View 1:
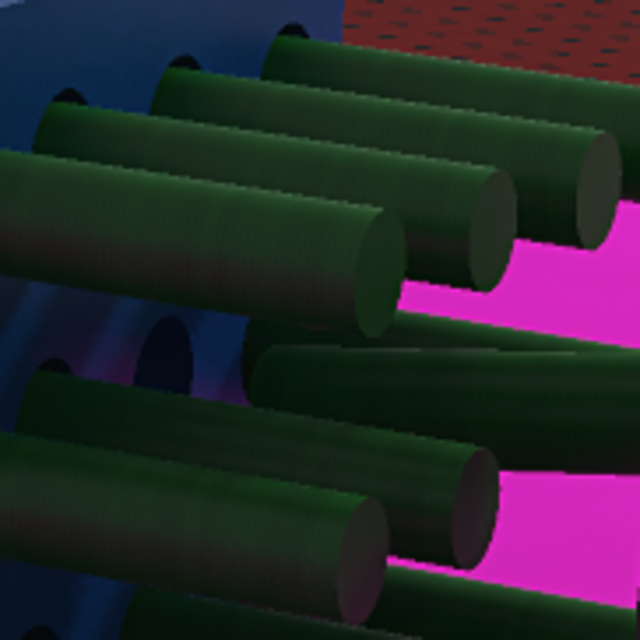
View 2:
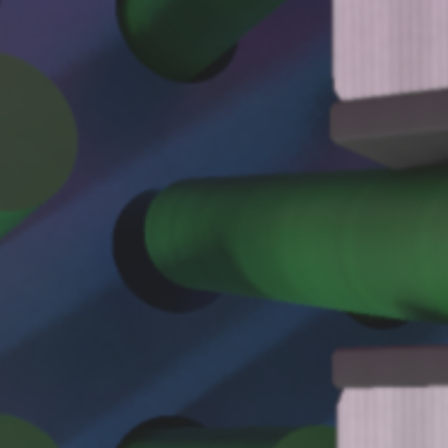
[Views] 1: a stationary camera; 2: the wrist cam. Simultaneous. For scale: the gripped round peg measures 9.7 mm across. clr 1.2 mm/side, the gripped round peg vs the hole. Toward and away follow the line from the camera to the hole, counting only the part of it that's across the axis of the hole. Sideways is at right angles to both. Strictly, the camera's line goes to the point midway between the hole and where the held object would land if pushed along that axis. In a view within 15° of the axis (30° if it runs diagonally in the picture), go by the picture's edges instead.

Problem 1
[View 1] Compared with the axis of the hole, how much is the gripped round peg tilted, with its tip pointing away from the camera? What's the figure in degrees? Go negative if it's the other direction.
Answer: 6

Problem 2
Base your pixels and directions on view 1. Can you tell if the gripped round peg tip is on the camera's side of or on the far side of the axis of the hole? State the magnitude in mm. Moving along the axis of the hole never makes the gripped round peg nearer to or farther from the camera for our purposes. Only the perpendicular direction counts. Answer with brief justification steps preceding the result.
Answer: View 1: tip at (276, 404), hole at (162, 387)
View 2: tip at (197, 233), hole at (175, 249)
Let g be the gap along the axis, d the offset away from view 1's camera, and s the offset downward in view 1
s ≈ -0.2 mm
In view 1 it looks 9.5 mm out along the axis: 0.92 g + 0.4 d = 9.5
In view 2 it looks 2.4 mm out along the axis: 0.32 g - 0.7 d + 0.64 s = 2.4
Solving: g = 9.9 mm, d = 0.9 mm
Answer: 0.9 mm to the far side

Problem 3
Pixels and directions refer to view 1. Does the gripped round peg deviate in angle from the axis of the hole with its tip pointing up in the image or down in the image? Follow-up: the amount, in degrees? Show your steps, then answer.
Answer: Tip at (276, 404)
30 mm back along its center line: (606, 414)
If it were straight, that would be at (619, 464)
The difference has a component of 47.2 px up in the image
At about 12.54 px/mm, that's 47.2 / 12.54 = 3.8 mm
Its tail end leans asin(3.8 / 30) = 7° that way, so its tip points down in the image
Answer: 7° down
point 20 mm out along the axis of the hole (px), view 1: (384, 426)
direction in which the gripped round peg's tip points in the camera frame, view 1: [-0.80, 0.06, 0.60]
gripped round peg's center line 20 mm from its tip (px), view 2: (296, 238)
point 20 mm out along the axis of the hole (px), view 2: (245, 217)
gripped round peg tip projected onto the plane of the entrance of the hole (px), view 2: (166, 248)
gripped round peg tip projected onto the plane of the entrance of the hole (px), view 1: (166, 385)
